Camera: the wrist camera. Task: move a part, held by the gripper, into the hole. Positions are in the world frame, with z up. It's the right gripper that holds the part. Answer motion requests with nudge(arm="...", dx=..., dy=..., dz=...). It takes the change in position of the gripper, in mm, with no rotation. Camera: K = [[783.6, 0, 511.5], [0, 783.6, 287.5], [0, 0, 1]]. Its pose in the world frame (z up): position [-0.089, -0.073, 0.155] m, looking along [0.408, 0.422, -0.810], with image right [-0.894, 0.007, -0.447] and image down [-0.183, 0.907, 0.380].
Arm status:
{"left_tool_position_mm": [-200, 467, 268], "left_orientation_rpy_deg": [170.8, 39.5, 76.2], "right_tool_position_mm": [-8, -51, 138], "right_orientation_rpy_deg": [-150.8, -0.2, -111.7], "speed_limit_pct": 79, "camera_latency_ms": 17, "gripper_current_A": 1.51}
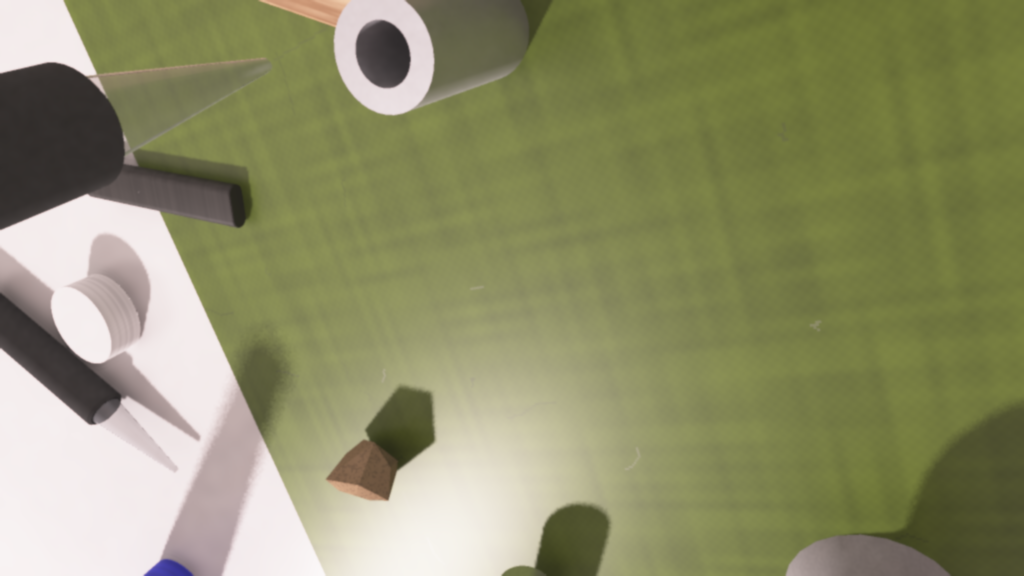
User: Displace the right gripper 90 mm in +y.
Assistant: nudge(arm="right", dx=0, dy=90, dz=0)

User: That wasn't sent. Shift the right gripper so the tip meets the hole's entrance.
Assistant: nudge(arm="right", dx=-4, dy=2, dz=-25)

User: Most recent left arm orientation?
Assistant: [170.8, 39.5, 76.2]
